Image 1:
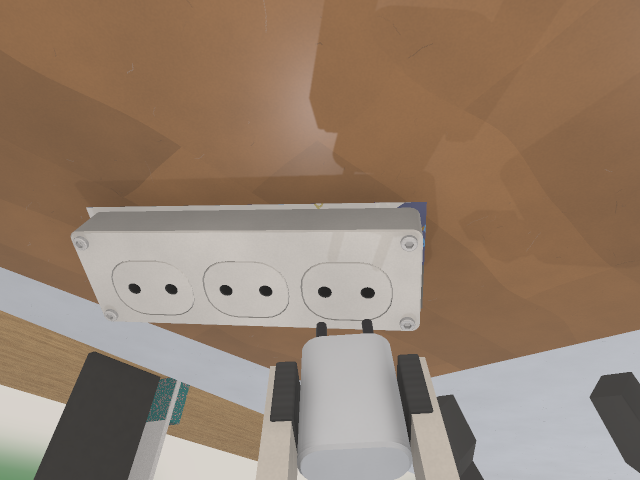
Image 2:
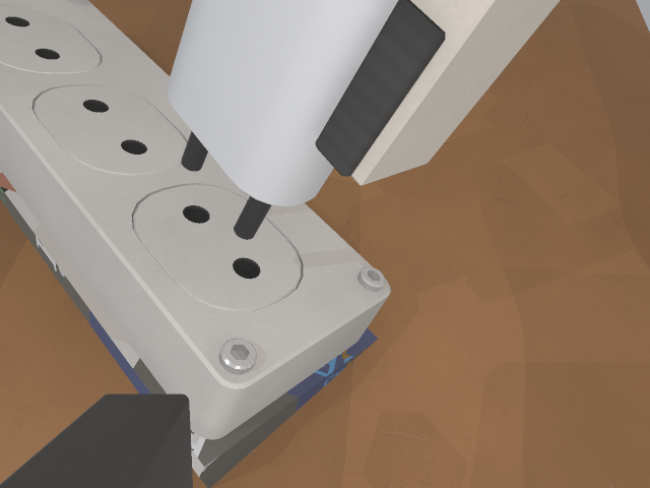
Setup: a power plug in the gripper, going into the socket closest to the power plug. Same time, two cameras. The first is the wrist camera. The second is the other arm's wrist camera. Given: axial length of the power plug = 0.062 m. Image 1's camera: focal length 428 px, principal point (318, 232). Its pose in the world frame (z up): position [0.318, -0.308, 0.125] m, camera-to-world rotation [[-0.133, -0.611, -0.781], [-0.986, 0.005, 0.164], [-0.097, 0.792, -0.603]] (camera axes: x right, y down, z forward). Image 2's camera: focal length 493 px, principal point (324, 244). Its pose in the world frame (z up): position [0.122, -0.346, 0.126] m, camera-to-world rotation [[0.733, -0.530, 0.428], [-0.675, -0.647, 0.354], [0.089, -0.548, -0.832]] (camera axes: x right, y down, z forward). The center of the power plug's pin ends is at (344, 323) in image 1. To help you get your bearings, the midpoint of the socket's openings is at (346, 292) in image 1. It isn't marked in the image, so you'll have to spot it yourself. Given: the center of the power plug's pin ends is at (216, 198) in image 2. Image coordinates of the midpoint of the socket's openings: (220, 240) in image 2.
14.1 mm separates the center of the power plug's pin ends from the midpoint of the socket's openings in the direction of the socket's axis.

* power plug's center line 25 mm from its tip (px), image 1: (347, 369)
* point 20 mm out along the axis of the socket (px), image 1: (341, 323)
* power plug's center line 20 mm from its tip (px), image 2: (251, 121)
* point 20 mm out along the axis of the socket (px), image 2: (243, 170)
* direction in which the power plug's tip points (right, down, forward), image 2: [-0.45, 0.61, 0.65]
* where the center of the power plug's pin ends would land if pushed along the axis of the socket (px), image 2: (201, 247)
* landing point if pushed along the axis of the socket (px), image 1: (346, 301)

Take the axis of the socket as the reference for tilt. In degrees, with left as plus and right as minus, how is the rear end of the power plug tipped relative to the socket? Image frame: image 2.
-5.8°

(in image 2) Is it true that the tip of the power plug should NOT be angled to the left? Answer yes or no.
yes

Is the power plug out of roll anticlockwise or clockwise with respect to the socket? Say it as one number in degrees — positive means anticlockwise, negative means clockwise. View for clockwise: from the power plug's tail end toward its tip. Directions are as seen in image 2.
0.0

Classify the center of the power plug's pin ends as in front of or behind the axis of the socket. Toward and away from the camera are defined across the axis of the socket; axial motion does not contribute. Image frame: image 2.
in front

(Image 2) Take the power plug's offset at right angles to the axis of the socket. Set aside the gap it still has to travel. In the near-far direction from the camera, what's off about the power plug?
It's too near the camera.

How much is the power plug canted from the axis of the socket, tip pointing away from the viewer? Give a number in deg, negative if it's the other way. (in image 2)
5.5
